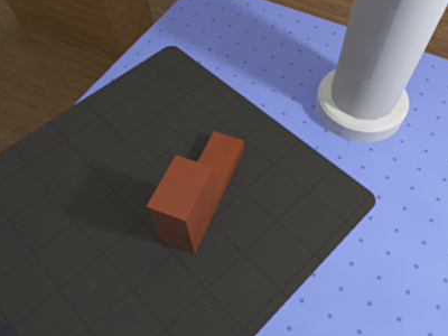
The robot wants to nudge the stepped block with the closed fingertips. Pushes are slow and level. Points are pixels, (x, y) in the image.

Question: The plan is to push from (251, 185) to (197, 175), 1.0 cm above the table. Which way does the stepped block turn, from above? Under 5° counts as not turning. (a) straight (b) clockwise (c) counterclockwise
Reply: c
